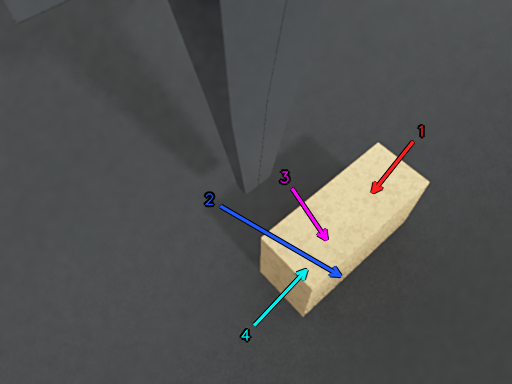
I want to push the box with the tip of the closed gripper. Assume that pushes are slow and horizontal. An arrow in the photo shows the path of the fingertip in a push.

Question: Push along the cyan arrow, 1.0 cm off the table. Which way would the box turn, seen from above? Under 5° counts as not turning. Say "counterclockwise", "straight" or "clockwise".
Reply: straight
